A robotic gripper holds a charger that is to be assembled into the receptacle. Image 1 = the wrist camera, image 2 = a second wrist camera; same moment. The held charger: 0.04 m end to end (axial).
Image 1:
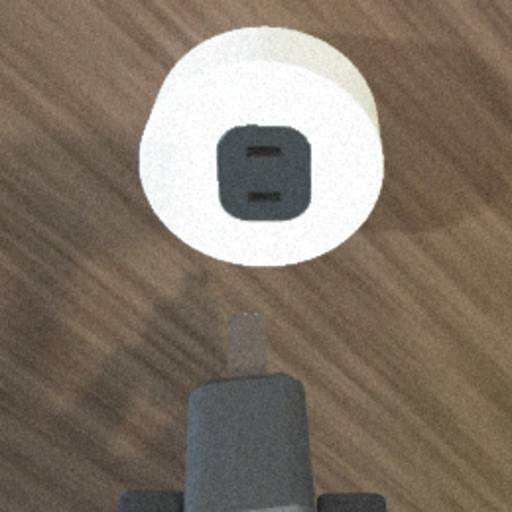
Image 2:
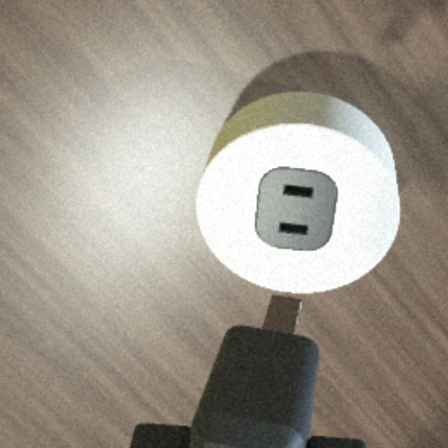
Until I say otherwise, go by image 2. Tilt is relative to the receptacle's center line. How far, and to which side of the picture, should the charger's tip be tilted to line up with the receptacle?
5.9° to the left
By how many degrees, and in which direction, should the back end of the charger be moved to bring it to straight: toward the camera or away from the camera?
5.3°, away from the camera
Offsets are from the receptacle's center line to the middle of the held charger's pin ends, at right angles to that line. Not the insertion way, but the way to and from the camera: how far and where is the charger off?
4.4 mm too close to the camera
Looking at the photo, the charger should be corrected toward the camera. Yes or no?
No
